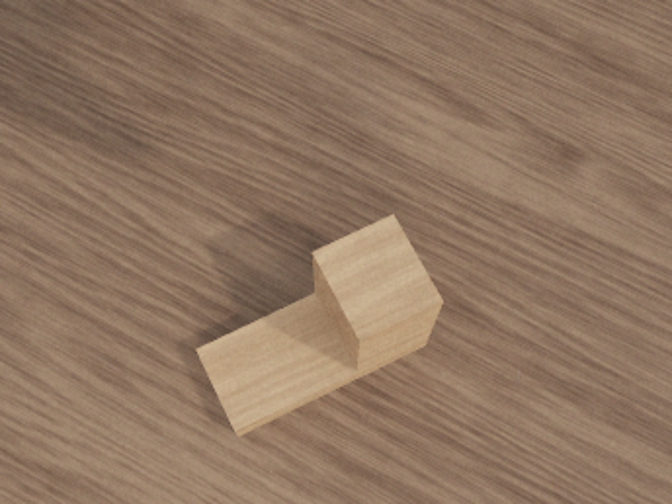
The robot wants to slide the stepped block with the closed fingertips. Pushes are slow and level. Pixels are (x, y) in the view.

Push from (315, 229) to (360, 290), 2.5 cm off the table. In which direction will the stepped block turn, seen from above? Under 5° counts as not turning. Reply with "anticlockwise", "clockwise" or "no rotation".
clockwise
